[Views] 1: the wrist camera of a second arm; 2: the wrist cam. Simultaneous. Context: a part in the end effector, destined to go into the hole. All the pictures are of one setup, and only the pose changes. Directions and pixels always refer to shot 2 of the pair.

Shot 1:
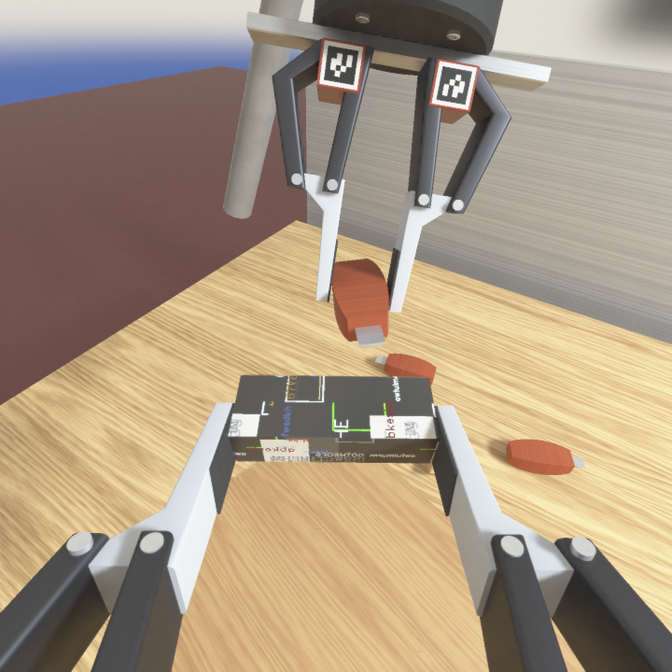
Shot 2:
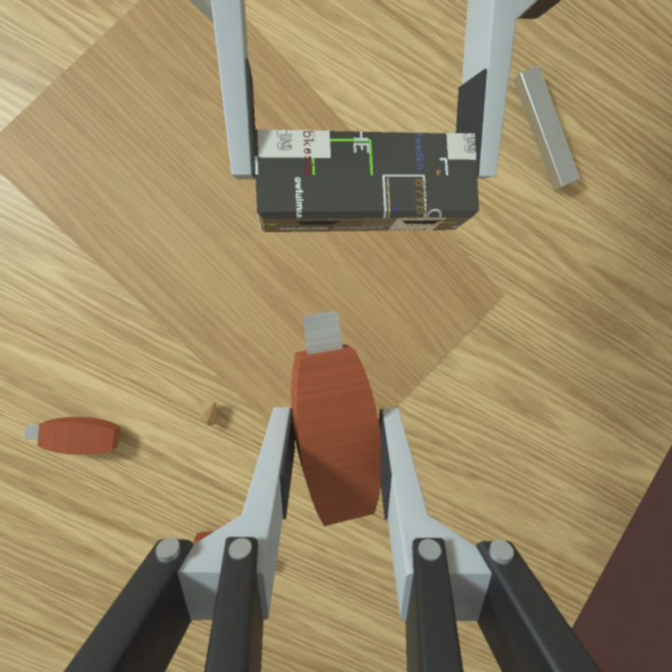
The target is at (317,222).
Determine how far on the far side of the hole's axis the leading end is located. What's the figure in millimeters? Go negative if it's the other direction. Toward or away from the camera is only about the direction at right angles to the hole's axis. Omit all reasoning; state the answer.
8.7
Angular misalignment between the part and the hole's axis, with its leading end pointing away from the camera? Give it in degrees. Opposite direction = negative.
-11
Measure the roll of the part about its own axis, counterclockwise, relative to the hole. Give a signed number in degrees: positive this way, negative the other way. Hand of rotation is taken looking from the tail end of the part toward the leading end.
-5
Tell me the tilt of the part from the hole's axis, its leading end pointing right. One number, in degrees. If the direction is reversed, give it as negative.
-5

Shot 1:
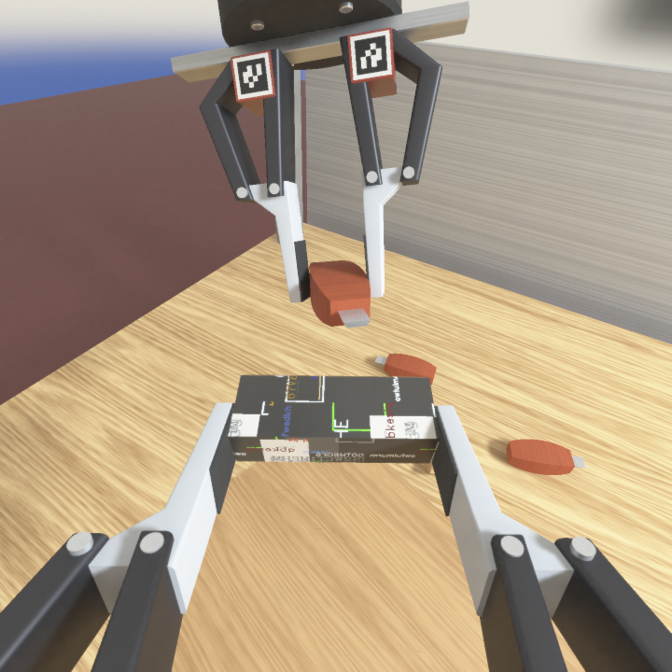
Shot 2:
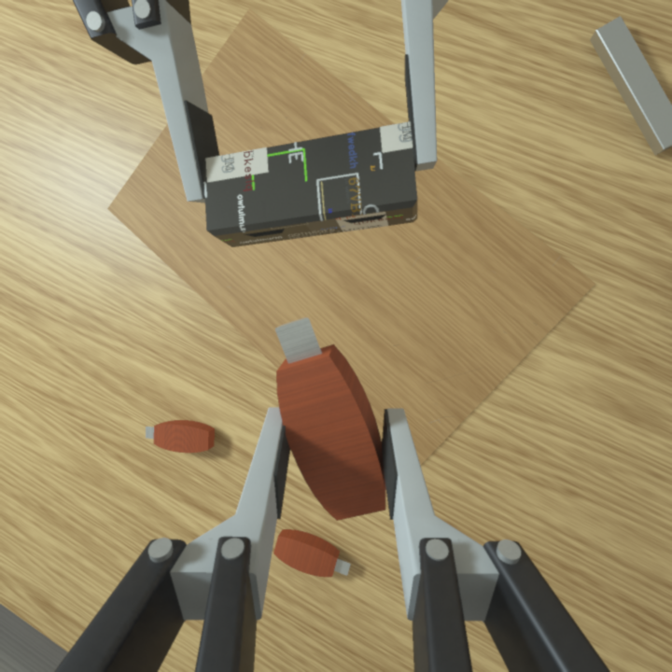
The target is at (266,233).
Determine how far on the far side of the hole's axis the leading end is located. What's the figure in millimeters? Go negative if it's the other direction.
-2.4
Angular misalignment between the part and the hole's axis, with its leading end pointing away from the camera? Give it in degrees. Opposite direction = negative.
-16
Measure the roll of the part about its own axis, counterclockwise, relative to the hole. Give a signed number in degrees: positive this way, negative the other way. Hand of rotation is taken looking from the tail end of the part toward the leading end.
0
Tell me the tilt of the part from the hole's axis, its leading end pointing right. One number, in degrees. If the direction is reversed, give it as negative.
-17

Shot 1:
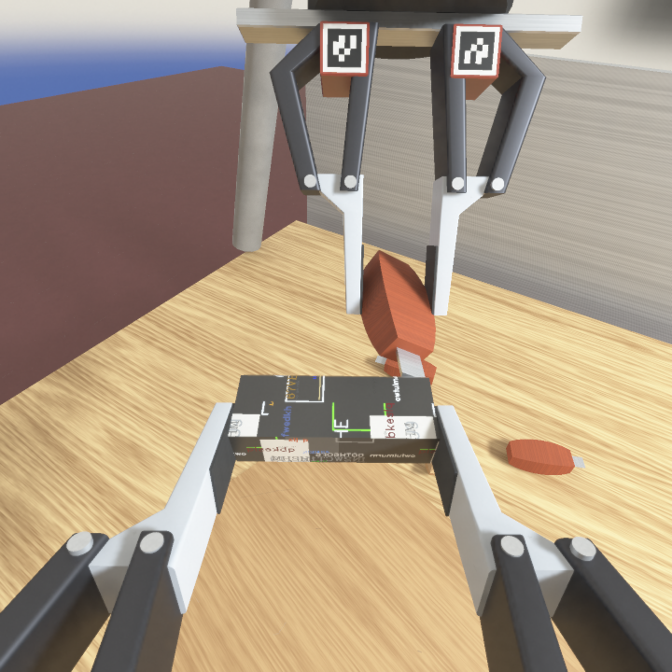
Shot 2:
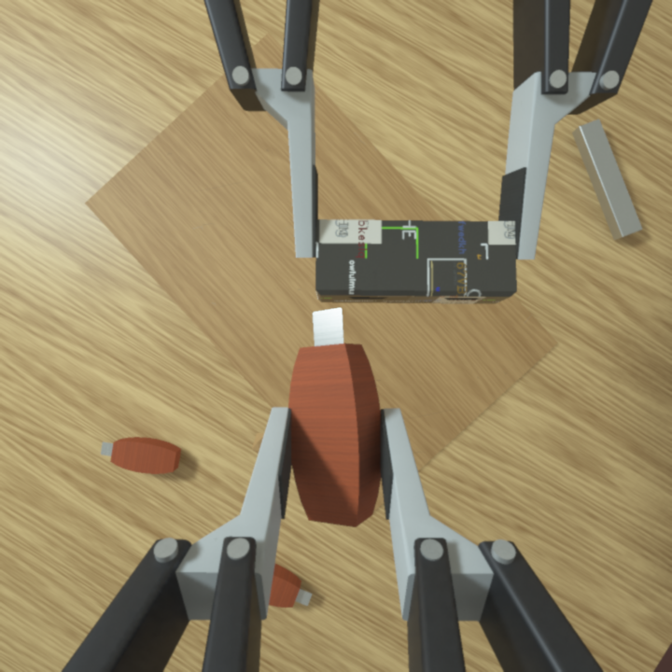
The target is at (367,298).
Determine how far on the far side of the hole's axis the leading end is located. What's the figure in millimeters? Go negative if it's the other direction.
1.5
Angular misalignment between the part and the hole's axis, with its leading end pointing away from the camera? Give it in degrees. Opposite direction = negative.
0
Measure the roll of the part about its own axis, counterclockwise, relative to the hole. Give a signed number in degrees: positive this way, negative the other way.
31
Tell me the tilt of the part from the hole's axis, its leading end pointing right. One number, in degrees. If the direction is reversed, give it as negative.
-4

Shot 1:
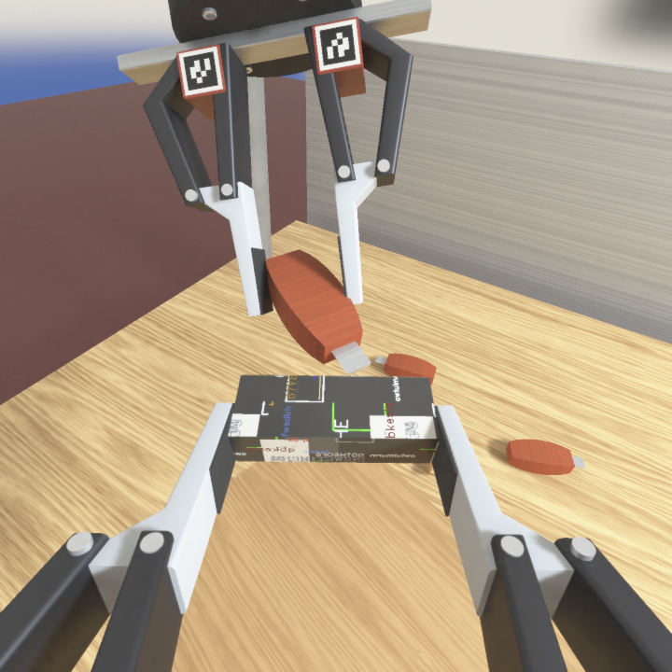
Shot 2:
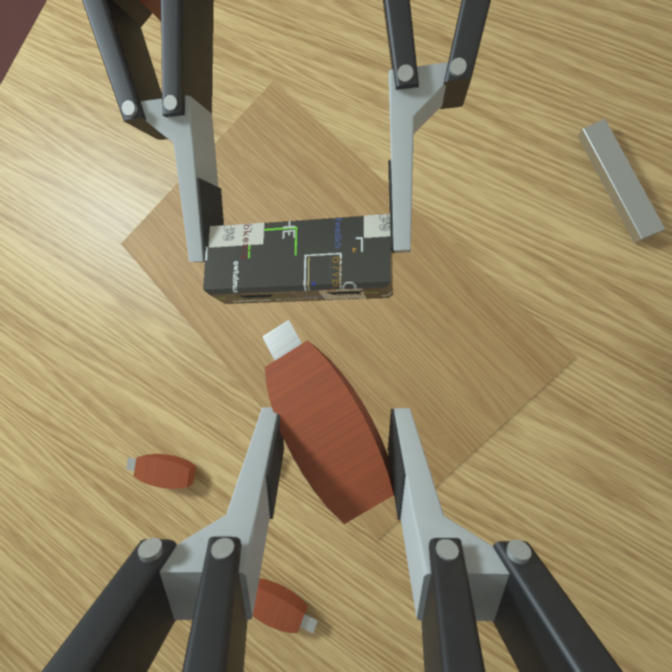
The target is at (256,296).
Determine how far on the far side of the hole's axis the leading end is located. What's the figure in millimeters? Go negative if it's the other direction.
3.5
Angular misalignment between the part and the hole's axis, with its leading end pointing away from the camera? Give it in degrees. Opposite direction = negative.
17
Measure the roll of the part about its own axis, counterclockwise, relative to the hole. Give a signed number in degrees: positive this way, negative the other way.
3
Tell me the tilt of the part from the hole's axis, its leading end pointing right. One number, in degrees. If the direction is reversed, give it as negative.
-27

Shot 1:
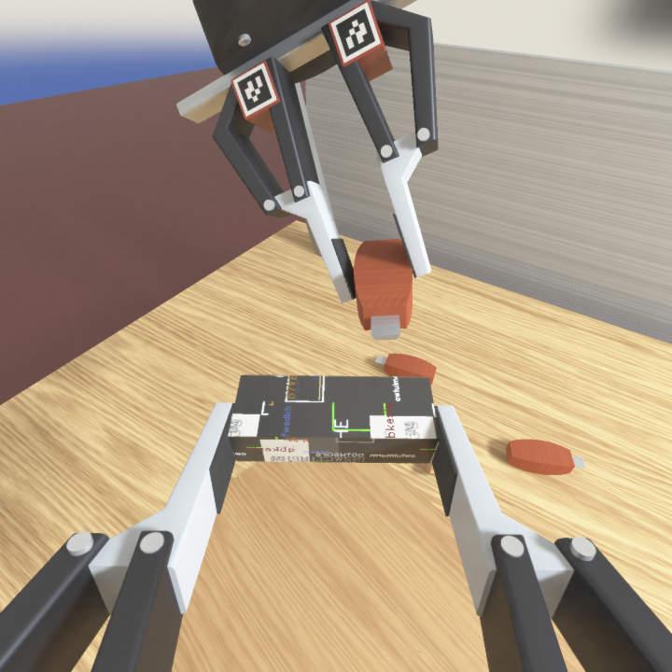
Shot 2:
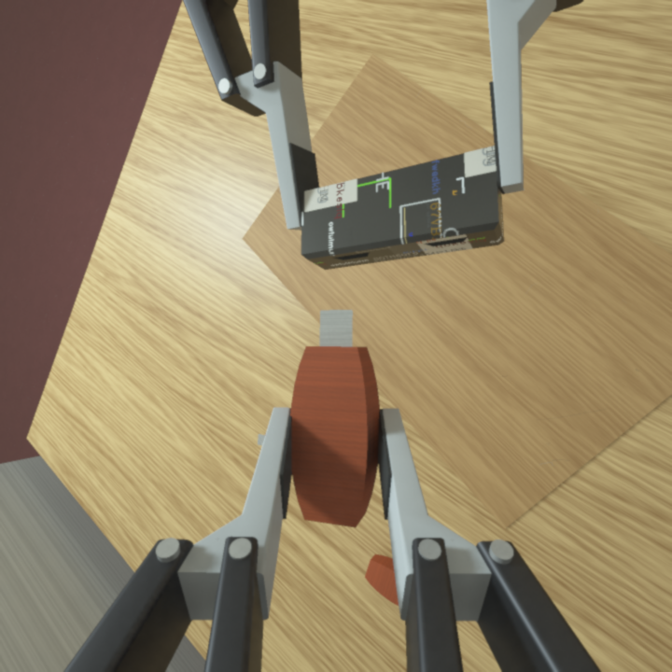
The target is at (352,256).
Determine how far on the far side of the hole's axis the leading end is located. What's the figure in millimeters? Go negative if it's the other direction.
-1.6
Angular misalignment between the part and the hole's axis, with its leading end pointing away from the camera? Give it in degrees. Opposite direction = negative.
-7
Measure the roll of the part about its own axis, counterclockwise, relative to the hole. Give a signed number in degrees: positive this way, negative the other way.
-7
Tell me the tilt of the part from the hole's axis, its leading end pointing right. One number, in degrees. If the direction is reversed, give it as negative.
0
